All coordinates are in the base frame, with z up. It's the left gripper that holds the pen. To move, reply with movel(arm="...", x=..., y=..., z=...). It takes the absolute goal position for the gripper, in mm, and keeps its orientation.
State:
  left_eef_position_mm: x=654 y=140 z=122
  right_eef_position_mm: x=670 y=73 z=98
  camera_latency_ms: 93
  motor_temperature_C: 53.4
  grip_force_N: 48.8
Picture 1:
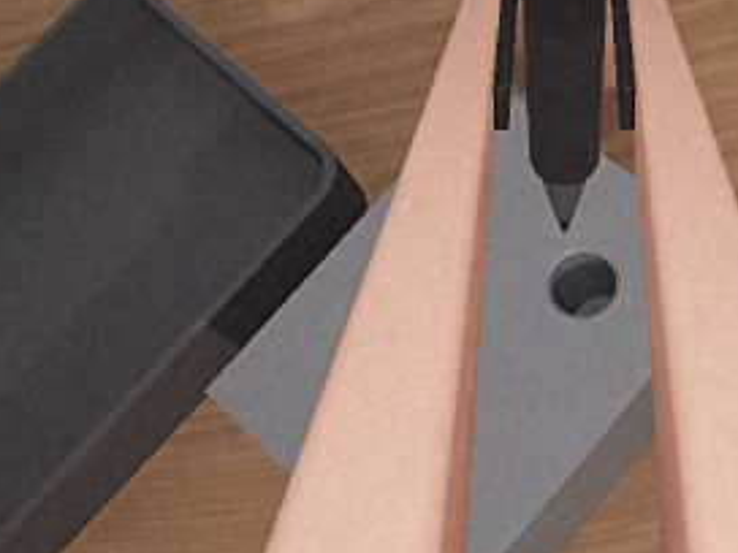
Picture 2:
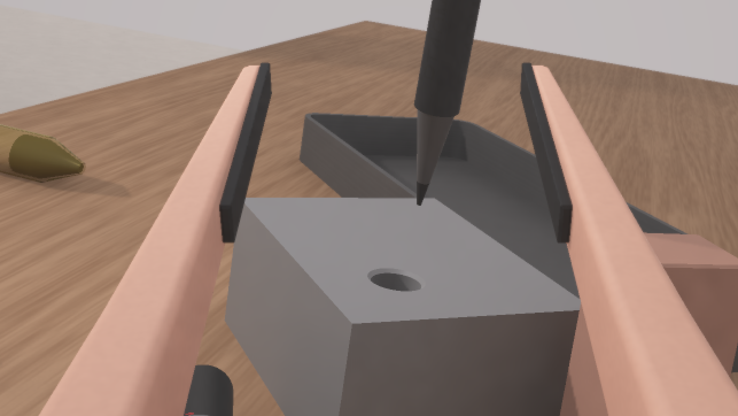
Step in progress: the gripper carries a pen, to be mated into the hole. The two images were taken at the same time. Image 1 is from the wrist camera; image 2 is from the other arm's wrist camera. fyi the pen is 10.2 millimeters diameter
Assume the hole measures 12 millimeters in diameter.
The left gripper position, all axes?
x=654 y=140 z=122
